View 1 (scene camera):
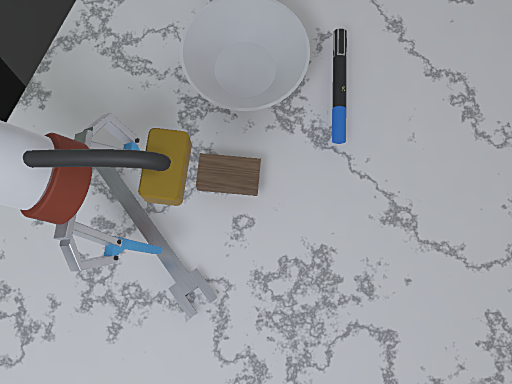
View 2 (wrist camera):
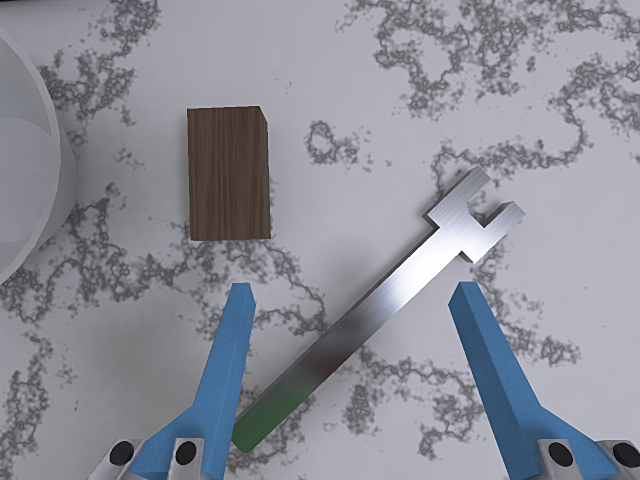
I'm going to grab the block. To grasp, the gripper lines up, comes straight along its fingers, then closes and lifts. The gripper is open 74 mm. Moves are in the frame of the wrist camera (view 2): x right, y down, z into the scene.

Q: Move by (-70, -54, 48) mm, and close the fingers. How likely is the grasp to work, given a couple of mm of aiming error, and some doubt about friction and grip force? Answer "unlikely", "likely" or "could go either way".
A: likely
